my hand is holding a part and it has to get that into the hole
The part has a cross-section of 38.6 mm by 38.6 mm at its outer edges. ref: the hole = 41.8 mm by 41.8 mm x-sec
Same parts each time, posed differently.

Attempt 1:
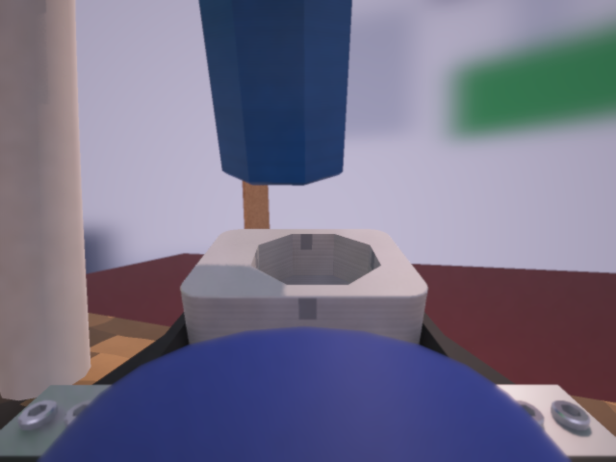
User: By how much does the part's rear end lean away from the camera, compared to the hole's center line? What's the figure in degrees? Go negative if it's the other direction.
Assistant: -8
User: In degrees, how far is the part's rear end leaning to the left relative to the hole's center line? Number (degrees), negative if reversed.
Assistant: +1
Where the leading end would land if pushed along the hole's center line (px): (286, 244)

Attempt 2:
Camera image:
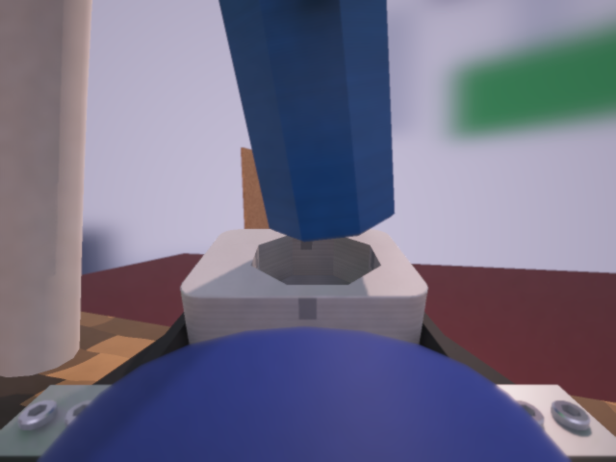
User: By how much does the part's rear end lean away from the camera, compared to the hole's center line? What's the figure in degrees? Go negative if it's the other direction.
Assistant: -4
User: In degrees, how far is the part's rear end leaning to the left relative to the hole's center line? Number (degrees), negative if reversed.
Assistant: +9
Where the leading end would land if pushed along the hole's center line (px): (329, 254)

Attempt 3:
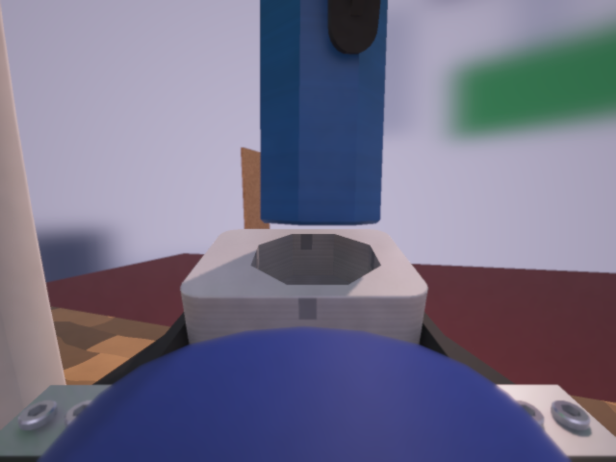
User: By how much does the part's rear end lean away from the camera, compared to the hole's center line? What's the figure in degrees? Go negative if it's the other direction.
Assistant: +15
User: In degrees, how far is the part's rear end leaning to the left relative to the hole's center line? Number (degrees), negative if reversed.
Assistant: 0
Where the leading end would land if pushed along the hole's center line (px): (317, 250)

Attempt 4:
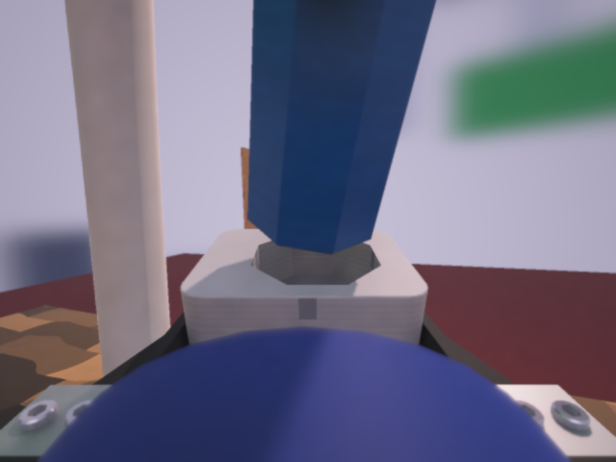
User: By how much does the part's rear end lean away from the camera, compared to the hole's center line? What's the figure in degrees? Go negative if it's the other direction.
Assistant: -10
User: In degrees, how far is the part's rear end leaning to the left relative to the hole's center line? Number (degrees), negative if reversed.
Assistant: -7
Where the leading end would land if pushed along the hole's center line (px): (310, 254)

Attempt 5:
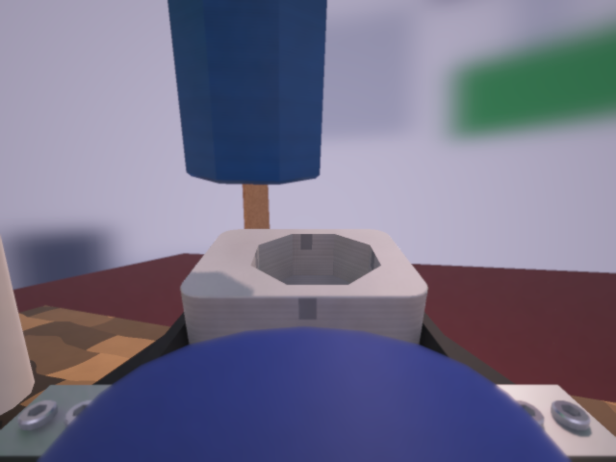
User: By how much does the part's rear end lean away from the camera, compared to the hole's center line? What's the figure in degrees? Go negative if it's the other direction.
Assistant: 0
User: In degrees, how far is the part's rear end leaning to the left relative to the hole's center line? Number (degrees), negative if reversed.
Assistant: -1
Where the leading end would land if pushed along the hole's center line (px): (261, 253)

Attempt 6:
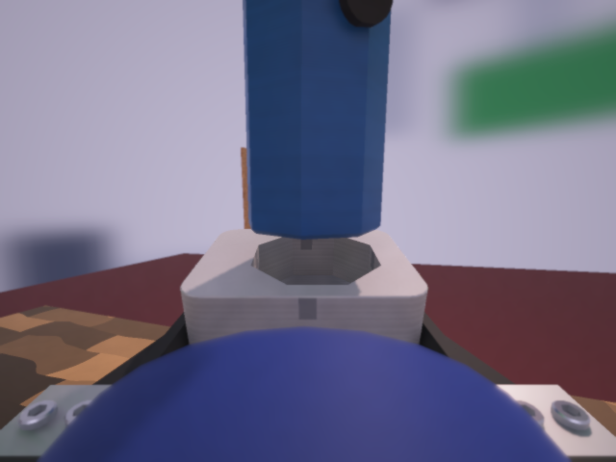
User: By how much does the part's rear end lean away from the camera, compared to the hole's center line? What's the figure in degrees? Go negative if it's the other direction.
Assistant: +10
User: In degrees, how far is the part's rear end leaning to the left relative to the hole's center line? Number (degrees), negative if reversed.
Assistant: 0
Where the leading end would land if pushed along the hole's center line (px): (312, 261)

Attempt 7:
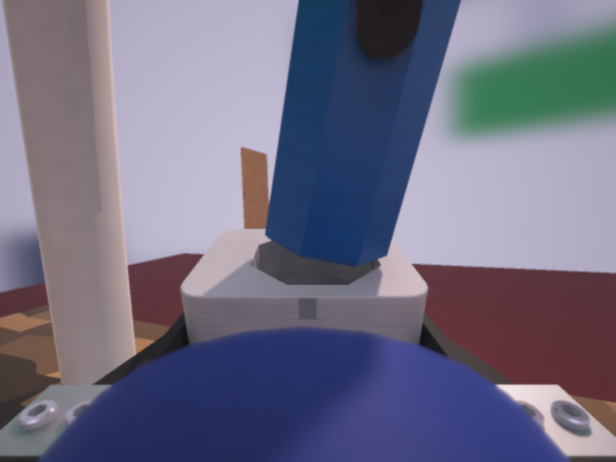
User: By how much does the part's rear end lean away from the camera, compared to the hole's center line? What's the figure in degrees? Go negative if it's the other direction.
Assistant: +2
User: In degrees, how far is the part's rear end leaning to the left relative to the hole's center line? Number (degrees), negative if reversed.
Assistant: -10
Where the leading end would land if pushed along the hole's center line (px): (323, 256)

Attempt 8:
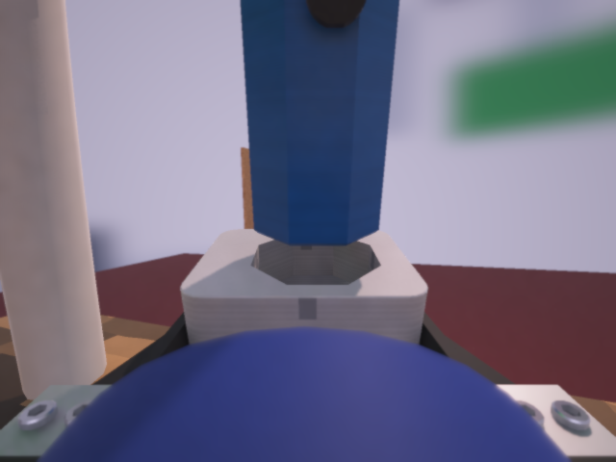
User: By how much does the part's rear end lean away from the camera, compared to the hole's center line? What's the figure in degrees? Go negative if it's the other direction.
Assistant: 0
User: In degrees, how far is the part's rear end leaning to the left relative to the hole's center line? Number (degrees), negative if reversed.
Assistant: 0
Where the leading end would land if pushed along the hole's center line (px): (315, 254)
